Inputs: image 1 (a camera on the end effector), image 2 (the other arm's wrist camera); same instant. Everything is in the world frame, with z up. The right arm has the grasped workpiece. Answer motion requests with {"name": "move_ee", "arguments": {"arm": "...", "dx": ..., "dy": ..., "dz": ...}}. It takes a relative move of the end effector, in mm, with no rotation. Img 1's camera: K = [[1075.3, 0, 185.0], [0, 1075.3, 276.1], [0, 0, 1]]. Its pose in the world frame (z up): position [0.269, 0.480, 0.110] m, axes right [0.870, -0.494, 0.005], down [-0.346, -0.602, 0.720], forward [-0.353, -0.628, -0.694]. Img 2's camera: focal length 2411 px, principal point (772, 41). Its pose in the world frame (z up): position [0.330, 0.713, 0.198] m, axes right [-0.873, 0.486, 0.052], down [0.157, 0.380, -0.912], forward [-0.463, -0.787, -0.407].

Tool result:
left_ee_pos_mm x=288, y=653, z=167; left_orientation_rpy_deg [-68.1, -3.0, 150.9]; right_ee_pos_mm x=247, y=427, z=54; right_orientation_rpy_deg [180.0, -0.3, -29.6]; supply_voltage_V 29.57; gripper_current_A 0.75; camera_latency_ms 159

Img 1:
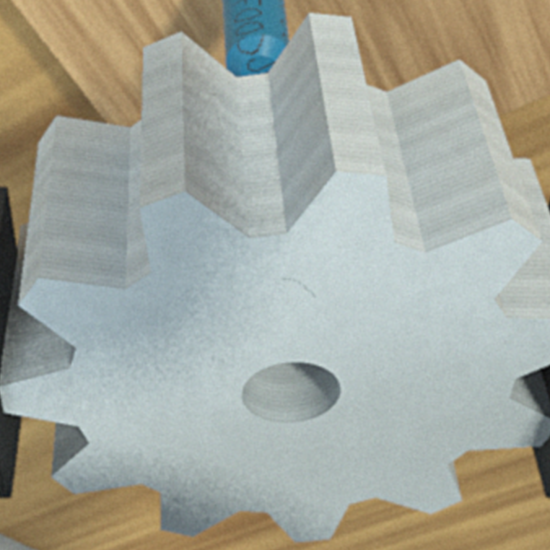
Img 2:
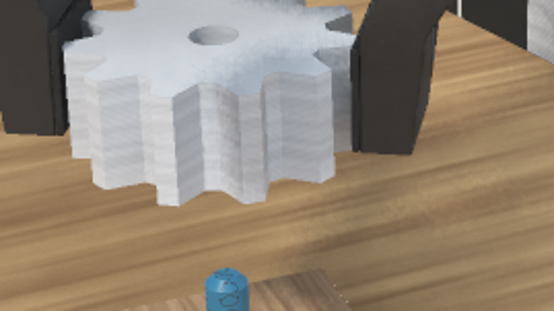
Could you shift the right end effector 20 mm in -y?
{"name": "move_ee", "arguments": {"arm": "right", "dx": 0, "dy": -20, "dz": 0}}
